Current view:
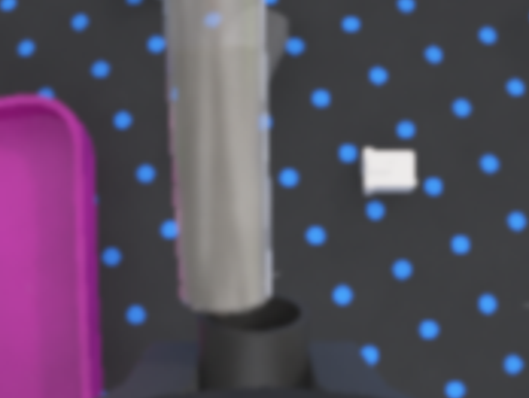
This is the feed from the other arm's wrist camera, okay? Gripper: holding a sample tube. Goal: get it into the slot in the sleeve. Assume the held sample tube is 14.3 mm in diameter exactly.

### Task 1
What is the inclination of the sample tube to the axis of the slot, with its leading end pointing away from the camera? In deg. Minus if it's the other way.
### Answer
-1
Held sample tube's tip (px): [226, 298]
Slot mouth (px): [254, 311]
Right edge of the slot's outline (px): [301, 311]
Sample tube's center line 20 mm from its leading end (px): [221, 177]
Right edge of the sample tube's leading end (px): [266, 297]
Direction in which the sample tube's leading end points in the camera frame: [0.03, 0.88, 0.48]
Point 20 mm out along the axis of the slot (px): [254, 193]
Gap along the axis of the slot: 3.0 mm
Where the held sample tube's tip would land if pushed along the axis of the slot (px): [226, 315]
